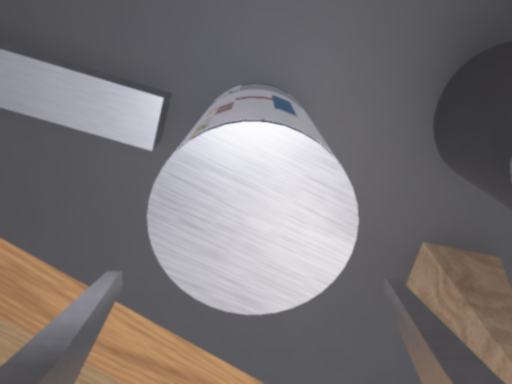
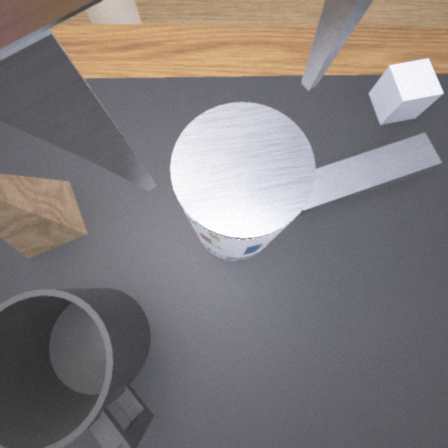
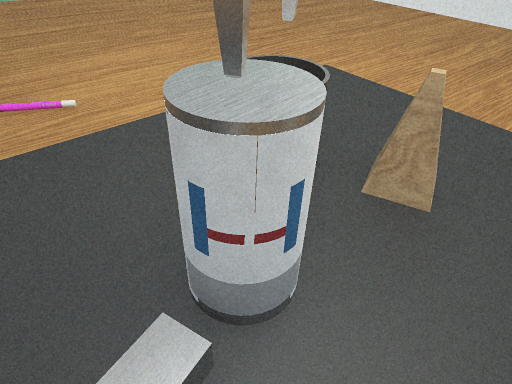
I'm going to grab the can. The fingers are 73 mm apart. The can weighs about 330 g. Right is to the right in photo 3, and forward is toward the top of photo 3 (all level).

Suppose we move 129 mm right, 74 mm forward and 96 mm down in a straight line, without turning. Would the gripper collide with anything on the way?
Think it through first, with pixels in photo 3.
Path of the gripper's tip: (267, 42) to (439, 158)
Height above the table: 140 mm to 44 mm
After 33 mm, a finger hits the can at (308, 112).
Answer: Yes.
